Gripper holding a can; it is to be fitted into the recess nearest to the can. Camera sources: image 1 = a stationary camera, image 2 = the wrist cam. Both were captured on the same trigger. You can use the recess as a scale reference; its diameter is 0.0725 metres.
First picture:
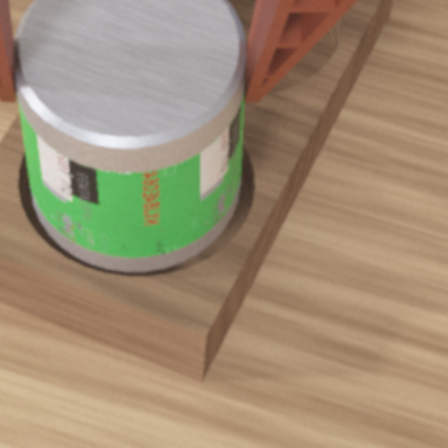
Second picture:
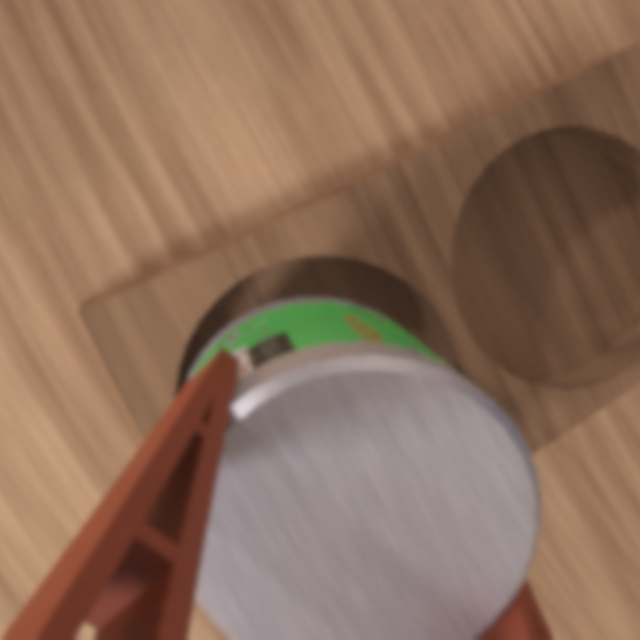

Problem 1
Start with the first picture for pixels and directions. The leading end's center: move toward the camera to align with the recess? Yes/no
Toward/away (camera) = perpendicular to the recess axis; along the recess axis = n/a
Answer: no
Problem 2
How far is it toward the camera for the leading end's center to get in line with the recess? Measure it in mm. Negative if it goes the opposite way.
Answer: -6.0
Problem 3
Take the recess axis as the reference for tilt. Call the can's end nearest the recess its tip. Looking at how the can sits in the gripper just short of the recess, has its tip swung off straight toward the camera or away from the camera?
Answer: Its tip has swung 6° away from the camera.
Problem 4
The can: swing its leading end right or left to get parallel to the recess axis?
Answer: left
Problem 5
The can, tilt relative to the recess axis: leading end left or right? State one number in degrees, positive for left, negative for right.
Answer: -2
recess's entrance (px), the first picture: (136, 179)
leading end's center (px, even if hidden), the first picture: (135, 184)
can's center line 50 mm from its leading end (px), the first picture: (131, 88)
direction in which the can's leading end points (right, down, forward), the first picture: [0.02, 0.51, 0.86]
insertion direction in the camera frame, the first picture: [-0.02, 0.61, 0.79]
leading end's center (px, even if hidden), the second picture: (313, 422)
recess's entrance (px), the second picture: (324, 400)
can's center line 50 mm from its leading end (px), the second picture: (347, 494)
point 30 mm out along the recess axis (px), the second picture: (358, 426)
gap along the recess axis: 5.5 mm
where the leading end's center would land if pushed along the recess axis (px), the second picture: (308, 418)
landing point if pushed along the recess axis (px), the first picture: (135, 195)
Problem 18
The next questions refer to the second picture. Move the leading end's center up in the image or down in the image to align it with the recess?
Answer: up
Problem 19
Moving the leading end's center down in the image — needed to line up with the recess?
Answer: no
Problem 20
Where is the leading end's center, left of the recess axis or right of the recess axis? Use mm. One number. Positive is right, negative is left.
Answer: -4.1
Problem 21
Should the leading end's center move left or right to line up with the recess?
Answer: right
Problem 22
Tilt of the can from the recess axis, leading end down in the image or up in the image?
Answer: up
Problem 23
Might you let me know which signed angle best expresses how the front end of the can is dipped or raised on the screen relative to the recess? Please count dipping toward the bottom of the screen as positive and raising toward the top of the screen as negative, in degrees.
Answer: -3°
